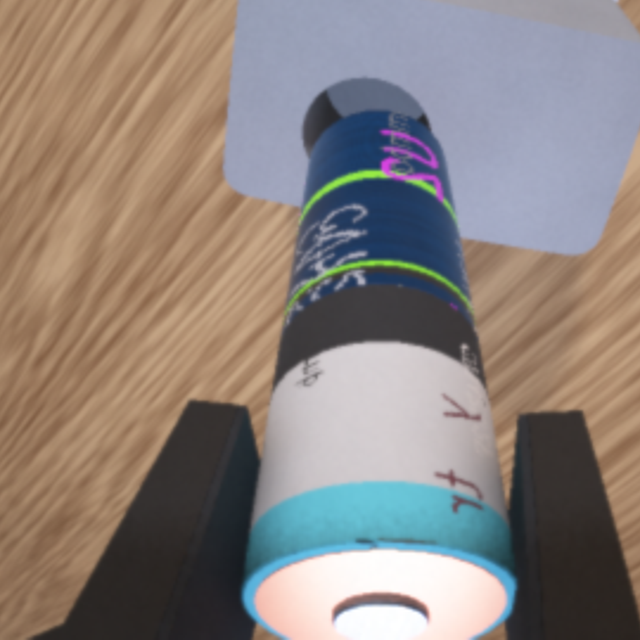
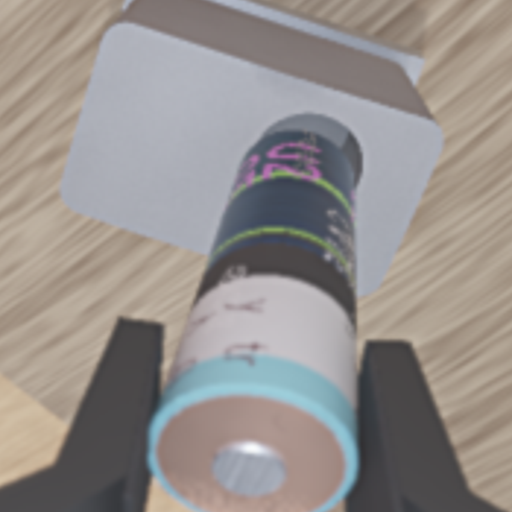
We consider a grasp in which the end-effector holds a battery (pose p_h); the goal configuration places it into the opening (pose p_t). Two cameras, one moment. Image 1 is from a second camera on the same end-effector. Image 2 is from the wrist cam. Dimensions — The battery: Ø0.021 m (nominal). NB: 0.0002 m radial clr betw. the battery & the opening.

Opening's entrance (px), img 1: (366, 138)
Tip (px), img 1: (377, 171)
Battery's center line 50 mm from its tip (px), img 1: (379, 425)
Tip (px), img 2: (295, 183)
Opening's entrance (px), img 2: (307, 165)
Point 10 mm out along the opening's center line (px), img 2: (310, 187)
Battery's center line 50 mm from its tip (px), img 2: (269, 351)
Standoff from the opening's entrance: 10.2 mm
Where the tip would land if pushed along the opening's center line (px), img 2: (293, 161)
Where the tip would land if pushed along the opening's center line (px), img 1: (383, 141)
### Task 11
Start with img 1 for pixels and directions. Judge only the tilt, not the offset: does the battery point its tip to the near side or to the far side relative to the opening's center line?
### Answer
Far side
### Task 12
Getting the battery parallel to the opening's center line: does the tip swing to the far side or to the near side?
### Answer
Near side
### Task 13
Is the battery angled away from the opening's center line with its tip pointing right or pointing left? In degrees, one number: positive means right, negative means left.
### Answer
-5.4
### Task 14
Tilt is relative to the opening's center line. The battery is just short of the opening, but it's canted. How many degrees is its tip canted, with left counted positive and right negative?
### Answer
+5.4°
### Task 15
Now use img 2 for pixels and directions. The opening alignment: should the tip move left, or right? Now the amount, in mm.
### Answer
Right, 2.5 mm
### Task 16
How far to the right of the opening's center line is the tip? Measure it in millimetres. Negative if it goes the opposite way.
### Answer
-2.5
